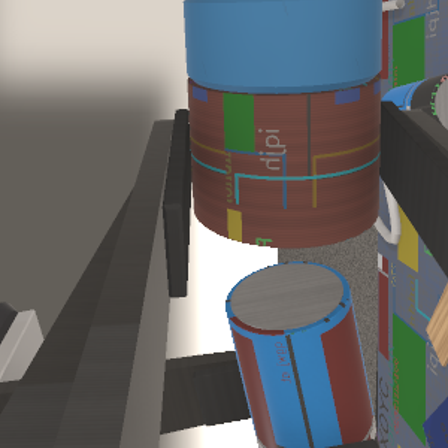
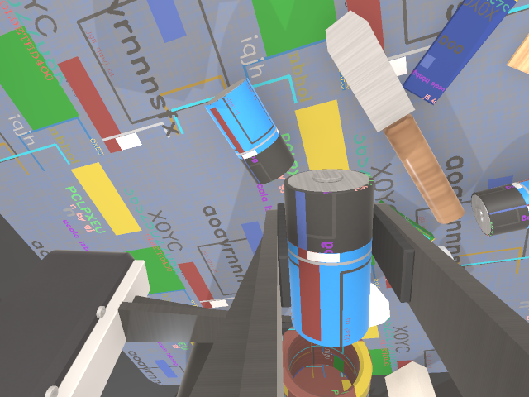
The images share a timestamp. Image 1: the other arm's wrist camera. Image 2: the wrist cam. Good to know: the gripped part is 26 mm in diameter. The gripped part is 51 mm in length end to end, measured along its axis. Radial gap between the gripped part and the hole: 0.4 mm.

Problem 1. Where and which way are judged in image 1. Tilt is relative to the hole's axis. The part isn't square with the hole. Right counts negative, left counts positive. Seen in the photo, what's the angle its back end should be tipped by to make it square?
10.1°
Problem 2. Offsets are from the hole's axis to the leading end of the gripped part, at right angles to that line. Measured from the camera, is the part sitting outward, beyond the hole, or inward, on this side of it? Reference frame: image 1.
Outward
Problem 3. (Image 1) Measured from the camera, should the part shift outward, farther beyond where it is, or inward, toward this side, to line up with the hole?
Inward
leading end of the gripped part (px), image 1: [285, 293]
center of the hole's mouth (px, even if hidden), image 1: [283, 206]
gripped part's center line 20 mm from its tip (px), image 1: [303, 376]
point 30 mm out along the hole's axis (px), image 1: [286, 343]
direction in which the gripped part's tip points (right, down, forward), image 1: [-0.22, -0.96, -0.18]
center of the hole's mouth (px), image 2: [322, 356]
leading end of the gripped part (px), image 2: [329, 318]
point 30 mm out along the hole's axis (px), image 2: [323, 298]
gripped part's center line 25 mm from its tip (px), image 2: [328, 254]
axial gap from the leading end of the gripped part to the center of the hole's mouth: 20.0 mm
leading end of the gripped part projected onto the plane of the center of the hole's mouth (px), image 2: [328, 355]
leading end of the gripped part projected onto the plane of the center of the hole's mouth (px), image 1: [284, 202]
